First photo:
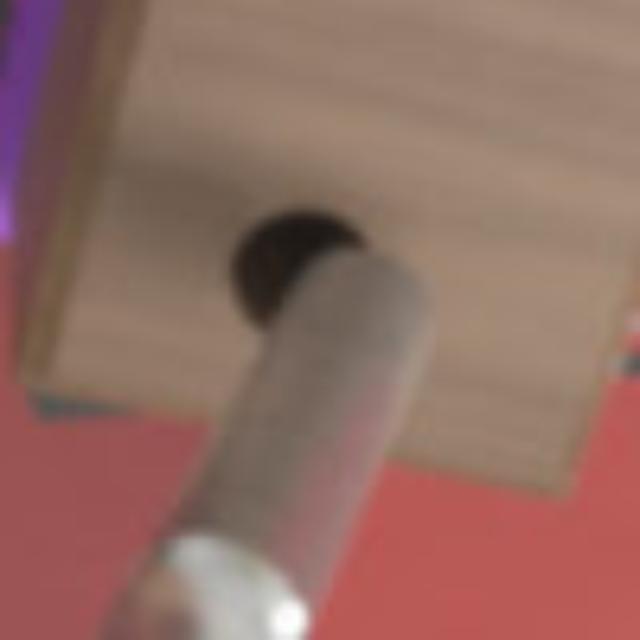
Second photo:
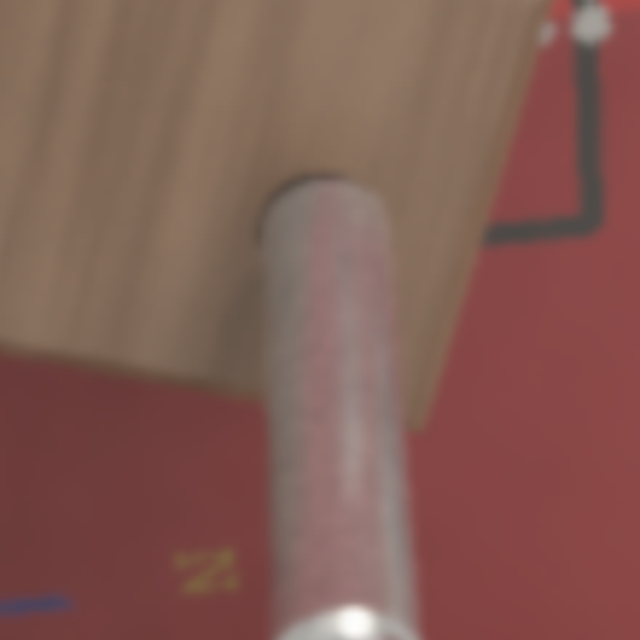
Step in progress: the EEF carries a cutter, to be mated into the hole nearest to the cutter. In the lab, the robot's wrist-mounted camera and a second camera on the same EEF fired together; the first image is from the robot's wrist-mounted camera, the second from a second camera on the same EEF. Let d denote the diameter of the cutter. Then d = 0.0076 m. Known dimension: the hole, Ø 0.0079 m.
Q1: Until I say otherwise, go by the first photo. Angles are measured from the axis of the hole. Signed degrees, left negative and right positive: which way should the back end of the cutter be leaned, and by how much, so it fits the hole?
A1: +16°
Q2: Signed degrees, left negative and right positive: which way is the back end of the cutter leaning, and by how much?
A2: -16°
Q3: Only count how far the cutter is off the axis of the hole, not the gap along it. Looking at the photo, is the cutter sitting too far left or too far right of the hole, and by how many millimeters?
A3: Too far right, 2.7 mm
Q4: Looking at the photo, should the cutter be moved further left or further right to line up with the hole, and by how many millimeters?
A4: Further left, 2.7 mm
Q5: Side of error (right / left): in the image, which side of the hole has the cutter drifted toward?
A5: Right
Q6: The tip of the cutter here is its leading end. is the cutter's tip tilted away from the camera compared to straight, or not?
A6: yes
